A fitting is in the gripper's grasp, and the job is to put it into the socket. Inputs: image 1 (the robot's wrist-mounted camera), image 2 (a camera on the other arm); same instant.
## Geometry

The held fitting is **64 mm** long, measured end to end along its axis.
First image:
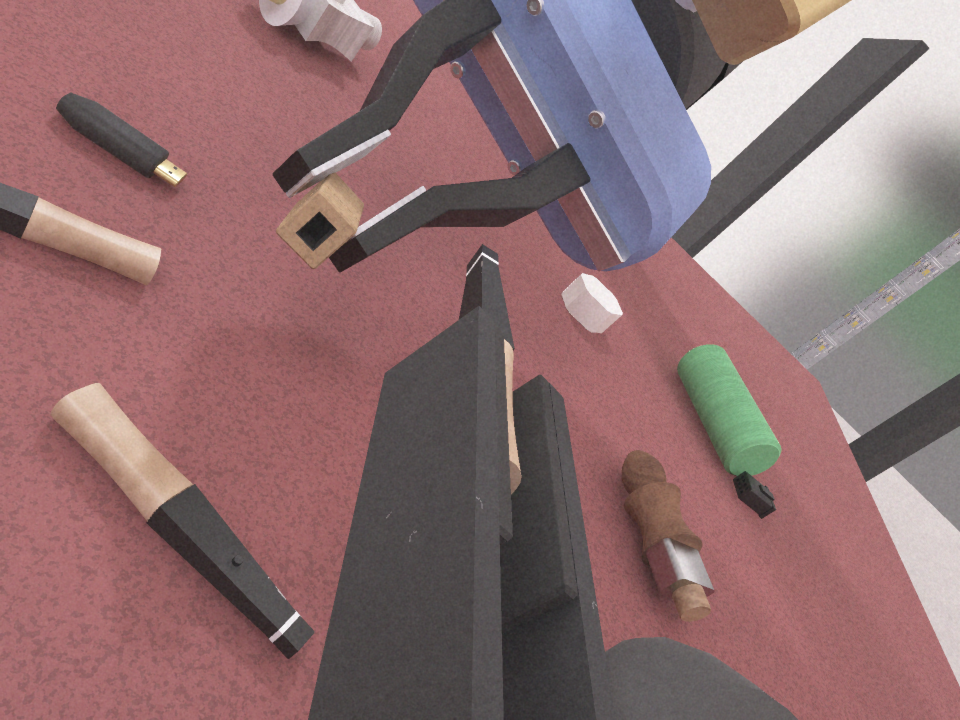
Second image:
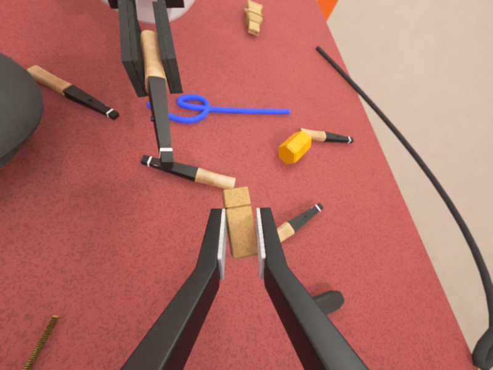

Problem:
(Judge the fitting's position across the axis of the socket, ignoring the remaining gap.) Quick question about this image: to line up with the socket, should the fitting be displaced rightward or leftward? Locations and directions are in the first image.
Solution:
It should be displaced leftward.

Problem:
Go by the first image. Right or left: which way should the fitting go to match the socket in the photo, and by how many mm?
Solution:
Left, 32.9 mm

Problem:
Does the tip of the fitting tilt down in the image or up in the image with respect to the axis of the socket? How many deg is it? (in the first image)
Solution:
Up, 9°

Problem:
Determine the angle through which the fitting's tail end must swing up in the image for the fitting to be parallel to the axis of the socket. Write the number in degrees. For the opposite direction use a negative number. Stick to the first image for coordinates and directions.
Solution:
9

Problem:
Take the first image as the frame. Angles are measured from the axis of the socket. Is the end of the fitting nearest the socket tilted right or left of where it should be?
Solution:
right

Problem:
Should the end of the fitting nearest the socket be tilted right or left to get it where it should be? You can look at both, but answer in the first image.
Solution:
left

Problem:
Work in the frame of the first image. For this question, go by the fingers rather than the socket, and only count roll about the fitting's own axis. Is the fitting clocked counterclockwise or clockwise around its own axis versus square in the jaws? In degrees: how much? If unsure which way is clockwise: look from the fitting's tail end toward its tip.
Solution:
Counterclockwise, 17°

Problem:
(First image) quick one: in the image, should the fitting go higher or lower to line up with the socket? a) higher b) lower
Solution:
a

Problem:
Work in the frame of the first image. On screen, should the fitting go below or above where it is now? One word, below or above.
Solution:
above

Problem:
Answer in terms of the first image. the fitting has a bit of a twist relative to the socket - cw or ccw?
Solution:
ccw

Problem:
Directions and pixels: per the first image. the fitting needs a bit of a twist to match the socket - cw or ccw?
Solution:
cw
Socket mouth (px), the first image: [316, 231]
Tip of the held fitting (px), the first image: [482, 259]
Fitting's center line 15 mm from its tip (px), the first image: [482, 293]
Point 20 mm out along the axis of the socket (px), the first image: [303, 256]
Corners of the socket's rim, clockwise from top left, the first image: [296, 233], [319, 212], [335, 229], [313, 249]
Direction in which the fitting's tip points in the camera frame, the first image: [0.01, -0.54, 0.84]
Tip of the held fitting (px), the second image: [167, 166]
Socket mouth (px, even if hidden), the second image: [234, 190]
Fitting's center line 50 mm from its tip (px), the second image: [153, 64]
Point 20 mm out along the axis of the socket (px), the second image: [227, 150]
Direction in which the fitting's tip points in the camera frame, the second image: [0.25, 0.90, -0.36]
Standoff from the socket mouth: 0.78 cm
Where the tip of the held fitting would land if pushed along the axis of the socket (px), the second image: [169, 188]
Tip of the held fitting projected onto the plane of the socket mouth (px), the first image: [478, 249]

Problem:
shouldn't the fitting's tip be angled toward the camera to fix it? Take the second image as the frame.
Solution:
no

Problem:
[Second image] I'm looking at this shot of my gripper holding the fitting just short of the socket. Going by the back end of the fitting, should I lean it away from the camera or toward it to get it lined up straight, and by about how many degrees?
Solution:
Toward the camera, 11°
